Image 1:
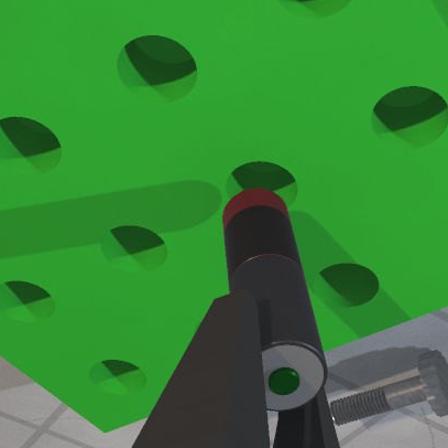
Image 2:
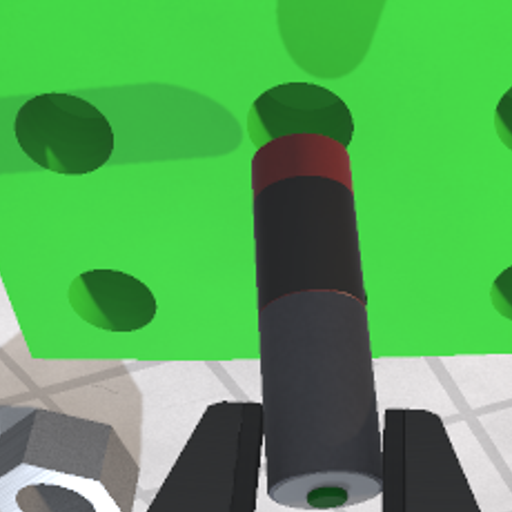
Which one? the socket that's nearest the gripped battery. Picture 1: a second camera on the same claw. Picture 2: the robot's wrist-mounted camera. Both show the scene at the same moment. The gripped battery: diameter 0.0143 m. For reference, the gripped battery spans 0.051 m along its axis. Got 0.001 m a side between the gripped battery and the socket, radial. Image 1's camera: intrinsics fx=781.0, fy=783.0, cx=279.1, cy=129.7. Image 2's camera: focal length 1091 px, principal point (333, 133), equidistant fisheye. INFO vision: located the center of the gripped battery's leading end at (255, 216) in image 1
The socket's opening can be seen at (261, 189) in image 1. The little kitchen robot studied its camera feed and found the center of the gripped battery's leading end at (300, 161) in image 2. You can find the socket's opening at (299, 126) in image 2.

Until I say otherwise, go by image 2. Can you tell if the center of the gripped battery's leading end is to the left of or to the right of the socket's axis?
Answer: right
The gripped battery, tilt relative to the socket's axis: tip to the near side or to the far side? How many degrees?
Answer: near side, 14°
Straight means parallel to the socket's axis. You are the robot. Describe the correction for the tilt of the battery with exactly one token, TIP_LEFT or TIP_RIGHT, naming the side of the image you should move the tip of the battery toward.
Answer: TIP_RIGHT
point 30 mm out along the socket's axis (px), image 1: (252, 292)
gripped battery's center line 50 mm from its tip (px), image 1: (283, 378)
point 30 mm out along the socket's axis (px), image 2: (285, 264)
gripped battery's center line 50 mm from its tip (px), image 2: (326, 492)
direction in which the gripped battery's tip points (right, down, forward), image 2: [-0.08, -0.78, 0.62]
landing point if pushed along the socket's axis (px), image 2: (304, 123)
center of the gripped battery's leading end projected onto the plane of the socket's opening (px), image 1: (258, 187)
